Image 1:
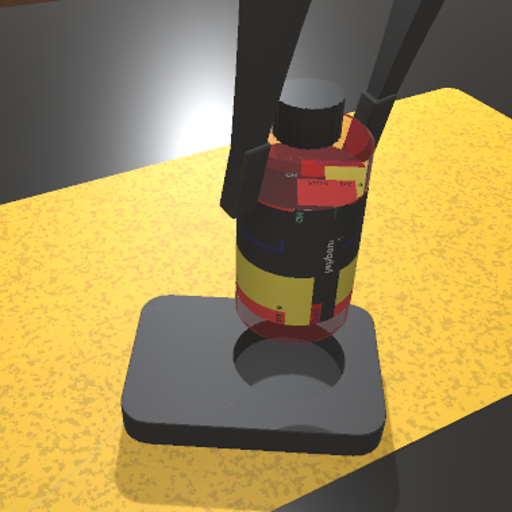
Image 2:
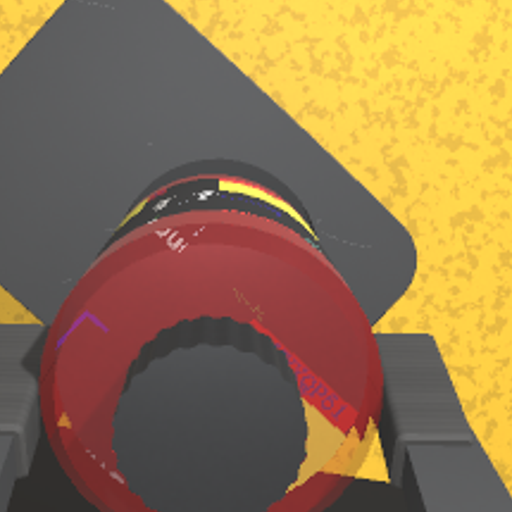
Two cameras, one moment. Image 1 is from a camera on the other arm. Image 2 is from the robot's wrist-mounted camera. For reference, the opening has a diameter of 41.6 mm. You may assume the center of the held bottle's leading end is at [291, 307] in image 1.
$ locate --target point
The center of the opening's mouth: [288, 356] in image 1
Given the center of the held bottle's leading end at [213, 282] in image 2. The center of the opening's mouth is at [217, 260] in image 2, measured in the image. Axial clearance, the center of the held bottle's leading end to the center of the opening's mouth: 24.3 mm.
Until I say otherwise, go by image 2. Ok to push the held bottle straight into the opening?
Yes. It's lined up and straight, so guide it straight in.
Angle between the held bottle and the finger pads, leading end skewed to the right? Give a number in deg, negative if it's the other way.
0
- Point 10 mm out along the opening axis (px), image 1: [290, 337]
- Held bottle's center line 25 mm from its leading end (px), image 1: [296, 250]
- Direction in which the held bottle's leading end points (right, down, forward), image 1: [0.00, 0.76, 0.65]
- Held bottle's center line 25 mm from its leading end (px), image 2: [213, 314]
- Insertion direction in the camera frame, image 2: [-0.01, -0.24, 0.97]
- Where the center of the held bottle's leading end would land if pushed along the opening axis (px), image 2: [214, 258]
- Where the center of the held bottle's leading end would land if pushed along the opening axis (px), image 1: [287, 356]
